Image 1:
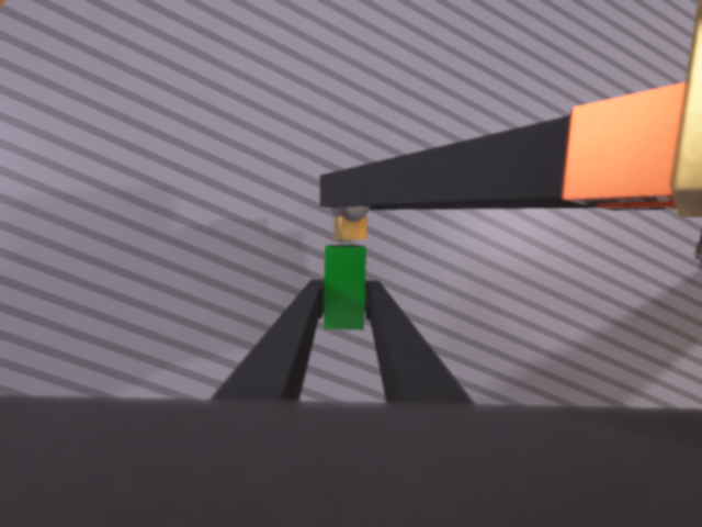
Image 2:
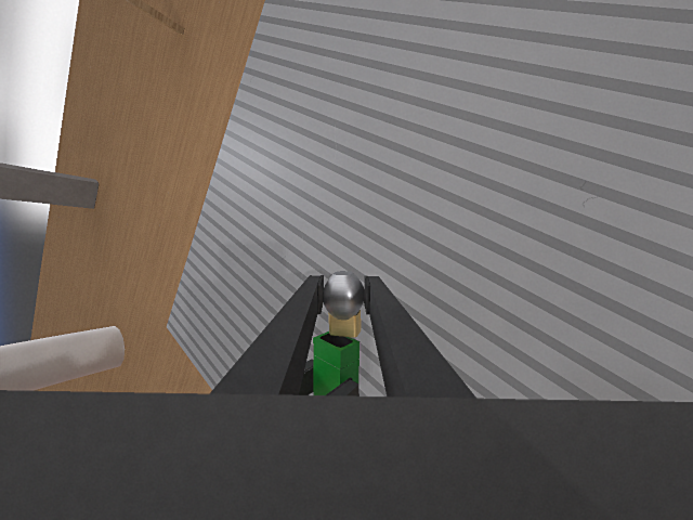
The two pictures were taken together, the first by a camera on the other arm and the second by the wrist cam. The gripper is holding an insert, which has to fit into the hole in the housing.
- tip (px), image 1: (350, 239)
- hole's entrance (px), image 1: (345, 245)
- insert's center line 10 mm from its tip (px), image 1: (350, 220)
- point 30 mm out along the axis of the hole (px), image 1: (347, 186)
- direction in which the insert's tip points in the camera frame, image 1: [0.03, 0.99, 0.15]
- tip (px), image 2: (345, 332)
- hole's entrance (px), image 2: (336, 339)
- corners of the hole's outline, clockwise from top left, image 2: (317, 337), (332, 331), (354, 341), (340, 348)
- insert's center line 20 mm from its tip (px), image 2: (343, 297)
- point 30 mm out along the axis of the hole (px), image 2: (336, 286)
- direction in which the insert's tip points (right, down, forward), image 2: [0.04, 0.98, 0.18]
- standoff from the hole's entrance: 3 mm
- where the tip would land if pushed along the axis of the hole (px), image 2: (345, 338)
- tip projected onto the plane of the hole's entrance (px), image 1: (350, 245)
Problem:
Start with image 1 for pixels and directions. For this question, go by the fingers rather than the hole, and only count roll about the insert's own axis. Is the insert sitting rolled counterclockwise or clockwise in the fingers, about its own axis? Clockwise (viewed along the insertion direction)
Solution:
clockwise
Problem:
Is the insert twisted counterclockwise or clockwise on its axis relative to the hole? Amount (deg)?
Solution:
26° counterclockwise
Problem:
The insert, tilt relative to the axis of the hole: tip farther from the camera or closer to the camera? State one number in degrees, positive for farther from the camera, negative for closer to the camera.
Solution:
+1
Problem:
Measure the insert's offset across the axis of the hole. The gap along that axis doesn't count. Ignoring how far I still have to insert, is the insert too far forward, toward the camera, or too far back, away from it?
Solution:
It's too far back.
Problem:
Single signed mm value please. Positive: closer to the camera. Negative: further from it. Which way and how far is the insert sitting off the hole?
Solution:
-5
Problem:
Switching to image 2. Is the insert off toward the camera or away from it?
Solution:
away
